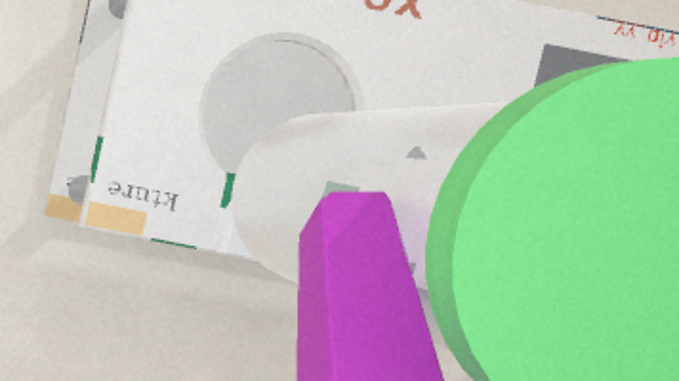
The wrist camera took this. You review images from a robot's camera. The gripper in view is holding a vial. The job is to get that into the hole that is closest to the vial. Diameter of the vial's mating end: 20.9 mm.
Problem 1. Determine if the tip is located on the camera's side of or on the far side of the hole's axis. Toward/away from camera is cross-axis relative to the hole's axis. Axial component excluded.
Camera's side

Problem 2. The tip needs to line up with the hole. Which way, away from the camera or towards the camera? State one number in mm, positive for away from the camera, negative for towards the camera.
2.8

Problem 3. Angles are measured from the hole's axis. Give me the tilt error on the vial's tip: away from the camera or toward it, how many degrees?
Away from the camera, 5°

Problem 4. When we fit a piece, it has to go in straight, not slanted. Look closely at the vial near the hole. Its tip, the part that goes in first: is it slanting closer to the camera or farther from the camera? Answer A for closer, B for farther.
B

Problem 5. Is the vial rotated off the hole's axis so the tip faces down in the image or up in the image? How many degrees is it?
1° up

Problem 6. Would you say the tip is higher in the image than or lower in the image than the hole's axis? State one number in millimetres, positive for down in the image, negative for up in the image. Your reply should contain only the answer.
10.8

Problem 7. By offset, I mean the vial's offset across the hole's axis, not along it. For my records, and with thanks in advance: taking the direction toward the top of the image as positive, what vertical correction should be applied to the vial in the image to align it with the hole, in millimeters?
+10.8 mm
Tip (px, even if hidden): [315, 198]
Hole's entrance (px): [281, 116]
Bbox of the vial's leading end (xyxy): [238, 122, 393, 273]
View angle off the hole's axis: 17°
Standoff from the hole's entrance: 23.7 mm
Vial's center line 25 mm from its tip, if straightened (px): [396, 205]
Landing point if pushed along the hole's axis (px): [258, 193]
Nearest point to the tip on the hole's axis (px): [342, 111]
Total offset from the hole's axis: 11.1 mm
